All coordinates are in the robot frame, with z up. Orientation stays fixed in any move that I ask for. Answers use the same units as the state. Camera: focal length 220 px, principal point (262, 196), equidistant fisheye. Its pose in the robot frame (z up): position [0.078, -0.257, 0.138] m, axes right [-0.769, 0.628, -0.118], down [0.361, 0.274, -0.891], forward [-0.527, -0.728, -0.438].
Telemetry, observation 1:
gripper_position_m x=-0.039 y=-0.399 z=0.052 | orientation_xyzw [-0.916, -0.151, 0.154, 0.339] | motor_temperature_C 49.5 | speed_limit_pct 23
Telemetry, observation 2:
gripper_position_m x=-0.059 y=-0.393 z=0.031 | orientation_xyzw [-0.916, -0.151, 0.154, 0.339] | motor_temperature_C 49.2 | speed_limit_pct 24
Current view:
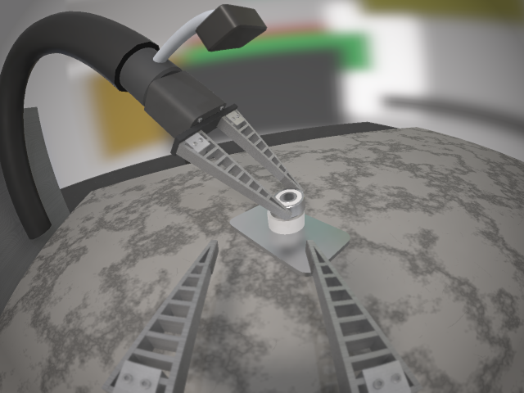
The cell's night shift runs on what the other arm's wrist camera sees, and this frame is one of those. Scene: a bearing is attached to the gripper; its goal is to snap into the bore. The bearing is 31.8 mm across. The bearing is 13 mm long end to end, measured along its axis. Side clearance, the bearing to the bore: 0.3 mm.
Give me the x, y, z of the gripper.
x=-0.059 y=-0.393 z=0.031
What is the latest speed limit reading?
24%
